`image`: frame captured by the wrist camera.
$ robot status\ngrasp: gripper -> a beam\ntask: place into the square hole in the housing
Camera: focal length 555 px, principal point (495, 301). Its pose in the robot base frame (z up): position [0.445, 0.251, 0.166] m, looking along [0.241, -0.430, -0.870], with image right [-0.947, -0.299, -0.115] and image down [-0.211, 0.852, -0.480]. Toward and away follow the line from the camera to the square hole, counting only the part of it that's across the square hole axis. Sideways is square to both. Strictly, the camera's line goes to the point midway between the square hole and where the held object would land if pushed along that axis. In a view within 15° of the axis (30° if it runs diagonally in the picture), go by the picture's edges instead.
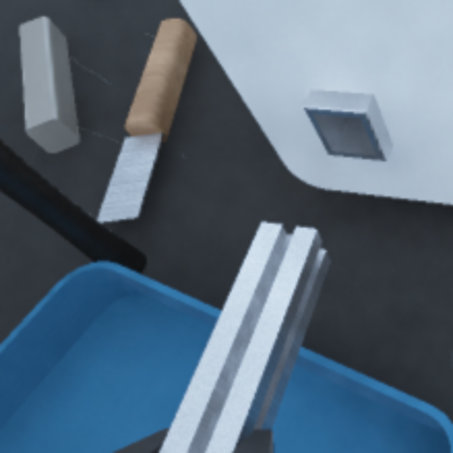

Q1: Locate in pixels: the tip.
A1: (297, 242)
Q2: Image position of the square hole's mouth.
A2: (345, 135)
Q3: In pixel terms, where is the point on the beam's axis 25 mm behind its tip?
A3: (266, 322)
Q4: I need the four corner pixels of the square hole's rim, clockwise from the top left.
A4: (312, 113), (360, 118), (376, 155), (332, 151)
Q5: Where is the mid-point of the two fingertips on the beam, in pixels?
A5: (223, 444)
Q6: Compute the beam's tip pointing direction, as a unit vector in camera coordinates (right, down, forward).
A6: [0.14, -0.86, 0.49]
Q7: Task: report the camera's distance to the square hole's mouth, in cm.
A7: 18.0 cm
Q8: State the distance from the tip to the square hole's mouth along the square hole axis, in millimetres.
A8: 37.6
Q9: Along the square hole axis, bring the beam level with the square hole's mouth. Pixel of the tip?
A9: (346, 141)
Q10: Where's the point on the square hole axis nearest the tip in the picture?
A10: (296, 237)
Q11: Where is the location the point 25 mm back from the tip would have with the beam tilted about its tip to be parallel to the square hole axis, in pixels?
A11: (259, 322)
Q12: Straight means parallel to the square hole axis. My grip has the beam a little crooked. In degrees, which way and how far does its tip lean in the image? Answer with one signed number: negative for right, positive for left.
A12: 3.4°
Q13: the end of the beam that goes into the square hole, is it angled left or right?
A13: left
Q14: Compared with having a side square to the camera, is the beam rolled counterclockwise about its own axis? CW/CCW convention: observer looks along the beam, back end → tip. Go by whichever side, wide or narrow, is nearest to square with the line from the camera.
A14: Yes
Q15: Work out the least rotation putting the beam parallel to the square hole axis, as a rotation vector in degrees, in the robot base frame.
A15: [-2, 0, -6]
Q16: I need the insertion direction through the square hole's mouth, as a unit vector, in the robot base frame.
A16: [0.07, -1.00, 0.00]
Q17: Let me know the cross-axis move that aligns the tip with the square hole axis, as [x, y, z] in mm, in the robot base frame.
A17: [-0.9, -0.1, 2.7]
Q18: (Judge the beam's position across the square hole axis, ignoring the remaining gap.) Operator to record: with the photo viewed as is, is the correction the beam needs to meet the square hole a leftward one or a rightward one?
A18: Leftward
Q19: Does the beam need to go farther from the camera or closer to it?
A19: Closer to the camera, by 2.7 mm.
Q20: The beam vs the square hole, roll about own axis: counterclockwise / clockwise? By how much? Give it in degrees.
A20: 7.3° clockwise
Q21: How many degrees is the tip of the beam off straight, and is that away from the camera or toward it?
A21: 4.9°, away from the camera
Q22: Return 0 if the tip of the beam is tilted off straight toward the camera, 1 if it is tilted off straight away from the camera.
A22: 1
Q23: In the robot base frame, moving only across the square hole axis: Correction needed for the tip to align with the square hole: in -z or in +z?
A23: +z
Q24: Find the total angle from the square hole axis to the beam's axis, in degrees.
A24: 5.9
